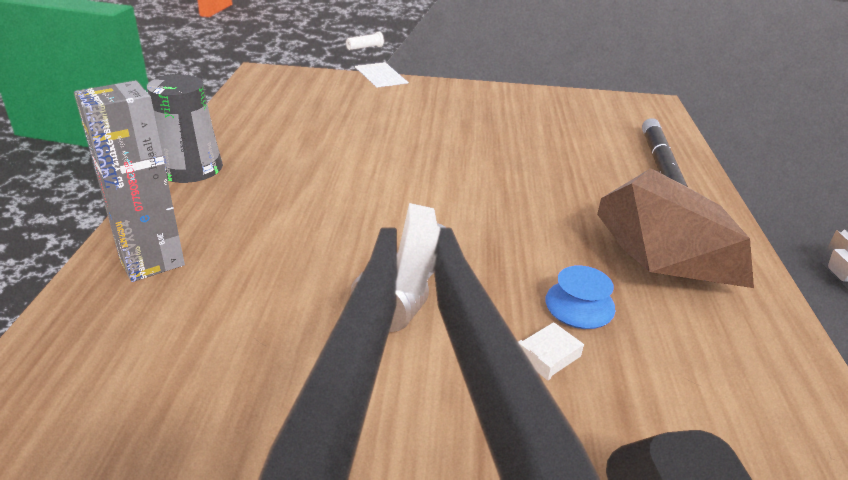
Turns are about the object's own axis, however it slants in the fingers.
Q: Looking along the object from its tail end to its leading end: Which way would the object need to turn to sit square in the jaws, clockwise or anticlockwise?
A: Anticlockwise

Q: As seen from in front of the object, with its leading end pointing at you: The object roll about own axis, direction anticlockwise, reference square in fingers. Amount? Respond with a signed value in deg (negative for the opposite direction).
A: 12

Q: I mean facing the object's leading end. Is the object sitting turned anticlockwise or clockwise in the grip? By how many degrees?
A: 12° anticlockwise

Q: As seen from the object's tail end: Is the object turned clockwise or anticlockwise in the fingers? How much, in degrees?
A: 12° clockwise
